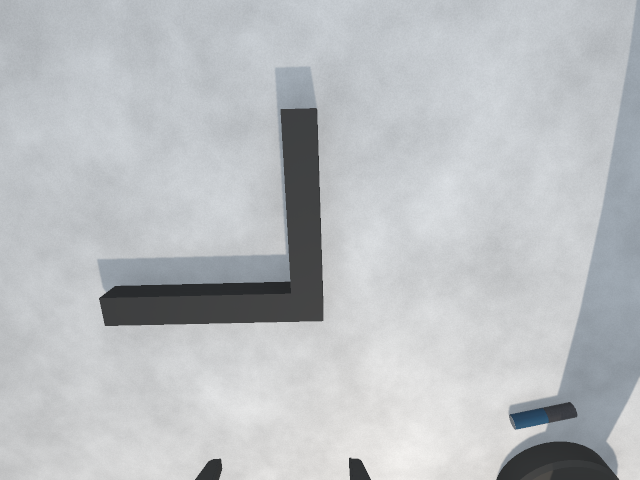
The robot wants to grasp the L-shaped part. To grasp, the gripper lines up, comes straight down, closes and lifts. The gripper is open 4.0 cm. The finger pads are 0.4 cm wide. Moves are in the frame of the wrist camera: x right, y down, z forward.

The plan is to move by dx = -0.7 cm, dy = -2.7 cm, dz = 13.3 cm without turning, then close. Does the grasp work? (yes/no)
no
